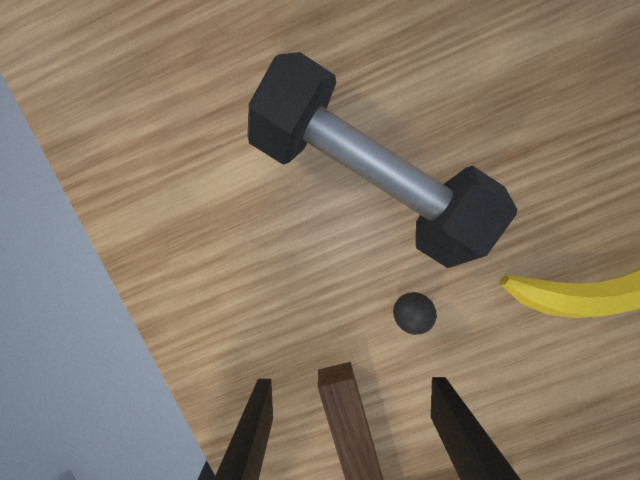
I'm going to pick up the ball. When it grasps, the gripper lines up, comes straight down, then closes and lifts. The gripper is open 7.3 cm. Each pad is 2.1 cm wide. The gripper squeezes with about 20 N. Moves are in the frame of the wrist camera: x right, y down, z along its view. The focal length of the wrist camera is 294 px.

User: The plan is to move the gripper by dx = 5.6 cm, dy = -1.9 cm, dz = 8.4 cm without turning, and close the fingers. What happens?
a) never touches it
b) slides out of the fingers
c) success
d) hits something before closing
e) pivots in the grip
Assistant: c
